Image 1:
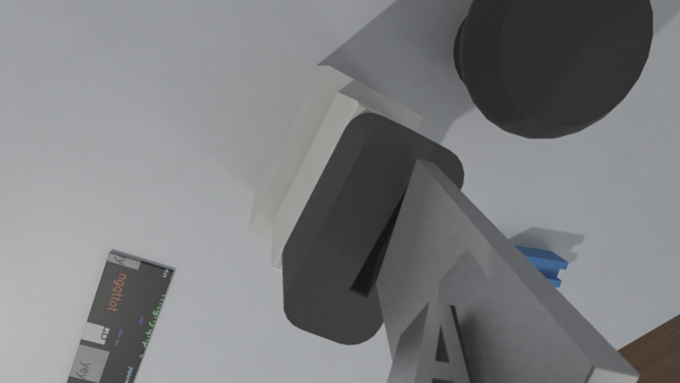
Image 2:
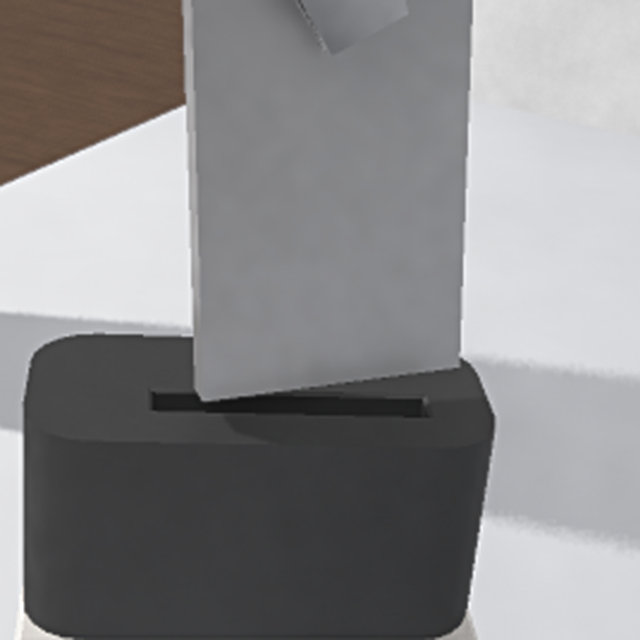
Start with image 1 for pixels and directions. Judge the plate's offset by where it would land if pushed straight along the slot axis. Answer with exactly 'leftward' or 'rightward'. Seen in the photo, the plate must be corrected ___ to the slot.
leftward

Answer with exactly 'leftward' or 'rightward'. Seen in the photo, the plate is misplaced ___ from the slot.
rightward

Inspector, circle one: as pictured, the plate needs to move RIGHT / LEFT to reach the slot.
Left

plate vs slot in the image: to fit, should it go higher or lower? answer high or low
low

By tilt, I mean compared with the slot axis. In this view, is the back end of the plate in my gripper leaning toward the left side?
Yes

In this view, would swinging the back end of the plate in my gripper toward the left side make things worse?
Yes

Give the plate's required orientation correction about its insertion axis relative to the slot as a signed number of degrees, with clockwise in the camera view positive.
13°

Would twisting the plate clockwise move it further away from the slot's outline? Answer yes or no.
No

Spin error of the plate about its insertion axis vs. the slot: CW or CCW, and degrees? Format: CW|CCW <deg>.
CCW 13
